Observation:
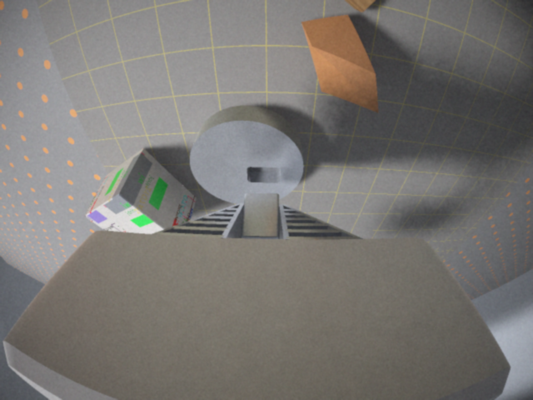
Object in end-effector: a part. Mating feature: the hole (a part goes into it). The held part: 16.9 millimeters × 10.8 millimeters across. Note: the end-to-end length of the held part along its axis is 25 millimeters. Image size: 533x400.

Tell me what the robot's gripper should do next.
It's lined up and straight, so slide it straight in.
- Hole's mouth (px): x=263, y=175
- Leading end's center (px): x=262, y=199
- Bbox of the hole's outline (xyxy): [246, 166, 280, 183]
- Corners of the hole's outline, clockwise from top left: x=246, y=166, x=280, y=167, x=279, y=183, x=247, y=182
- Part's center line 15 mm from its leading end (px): x=261, y=224
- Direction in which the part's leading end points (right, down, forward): [0.03, -0.77, 0.64]
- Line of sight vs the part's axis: 50 degrees
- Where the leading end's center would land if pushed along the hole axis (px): x=263, y=174
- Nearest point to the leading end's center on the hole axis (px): x=261, y=200
